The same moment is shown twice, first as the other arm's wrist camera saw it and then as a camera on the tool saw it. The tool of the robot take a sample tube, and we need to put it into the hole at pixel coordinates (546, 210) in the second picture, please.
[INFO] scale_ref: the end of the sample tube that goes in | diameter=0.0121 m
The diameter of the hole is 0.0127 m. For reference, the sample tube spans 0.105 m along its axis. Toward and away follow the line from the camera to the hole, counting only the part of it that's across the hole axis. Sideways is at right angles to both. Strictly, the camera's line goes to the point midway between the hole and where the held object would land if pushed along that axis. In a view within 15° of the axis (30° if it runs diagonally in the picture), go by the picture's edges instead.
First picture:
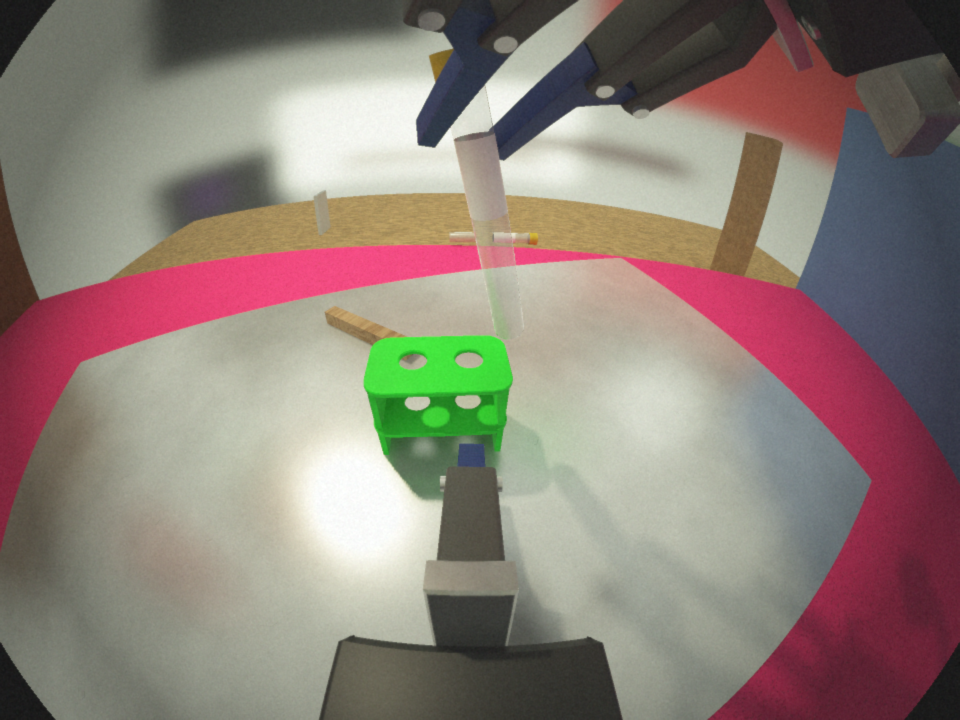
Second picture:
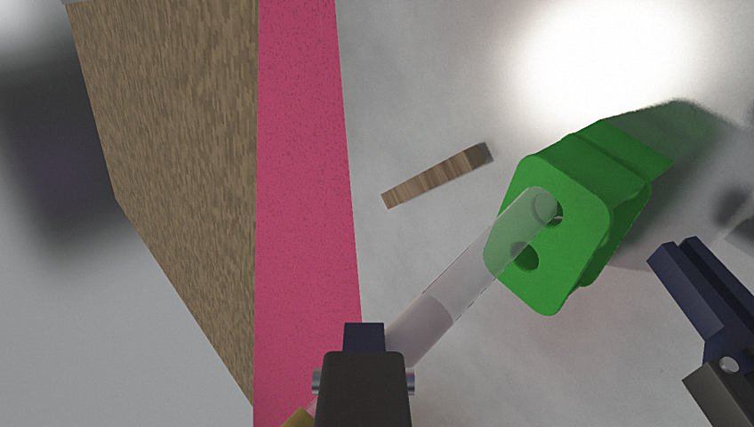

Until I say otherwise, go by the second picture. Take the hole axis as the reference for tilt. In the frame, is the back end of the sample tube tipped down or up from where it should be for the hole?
down
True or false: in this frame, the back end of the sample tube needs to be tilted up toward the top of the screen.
True
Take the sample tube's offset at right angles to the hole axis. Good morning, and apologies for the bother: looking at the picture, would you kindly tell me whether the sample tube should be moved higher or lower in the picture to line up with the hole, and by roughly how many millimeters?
Lower, by 3.7 mm
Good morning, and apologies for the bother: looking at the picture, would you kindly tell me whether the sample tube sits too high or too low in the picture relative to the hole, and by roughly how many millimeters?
Too high, by 3.7 mm
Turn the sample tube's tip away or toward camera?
away
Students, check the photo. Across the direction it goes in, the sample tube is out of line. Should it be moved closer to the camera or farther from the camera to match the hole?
Farther
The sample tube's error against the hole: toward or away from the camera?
Toward
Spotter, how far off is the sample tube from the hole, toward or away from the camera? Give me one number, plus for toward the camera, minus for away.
+15.9 mm
